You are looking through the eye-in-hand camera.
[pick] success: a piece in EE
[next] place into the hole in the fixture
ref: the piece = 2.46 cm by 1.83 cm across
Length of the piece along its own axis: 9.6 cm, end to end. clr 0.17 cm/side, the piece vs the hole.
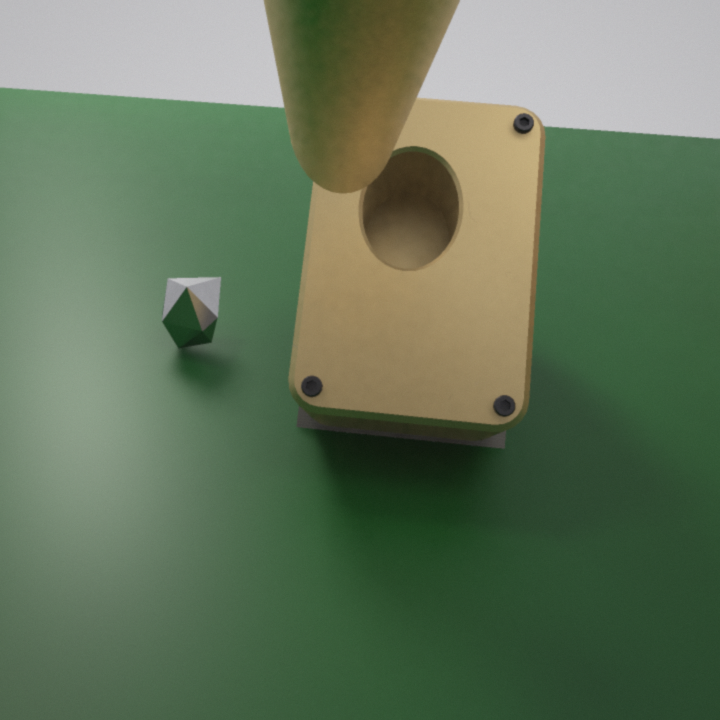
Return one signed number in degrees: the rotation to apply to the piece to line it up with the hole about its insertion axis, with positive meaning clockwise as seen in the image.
5
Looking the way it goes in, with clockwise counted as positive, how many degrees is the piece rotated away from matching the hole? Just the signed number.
-5
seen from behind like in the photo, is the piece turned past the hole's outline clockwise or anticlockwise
anticlockwise
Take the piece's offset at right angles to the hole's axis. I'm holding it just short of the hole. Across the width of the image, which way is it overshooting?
To the left.
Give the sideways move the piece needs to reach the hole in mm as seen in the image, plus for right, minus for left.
+13.2 mm
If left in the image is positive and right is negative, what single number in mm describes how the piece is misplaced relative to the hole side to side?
+13.2 mm
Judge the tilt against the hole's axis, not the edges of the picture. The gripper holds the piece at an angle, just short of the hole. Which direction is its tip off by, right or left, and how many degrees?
Left, 5 degrees
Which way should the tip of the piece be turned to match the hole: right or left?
Right
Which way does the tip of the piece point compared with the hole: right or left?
Left
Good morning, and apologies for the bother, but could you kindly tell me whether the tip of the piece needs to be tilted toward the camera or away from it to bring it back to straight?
Toward
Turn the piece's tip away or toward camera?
toward
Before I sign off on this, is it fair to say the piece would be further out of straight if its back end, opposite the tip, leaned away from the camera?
No
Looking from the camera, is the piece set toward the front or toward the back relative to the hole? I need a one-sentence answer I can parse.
It is set toward the front.
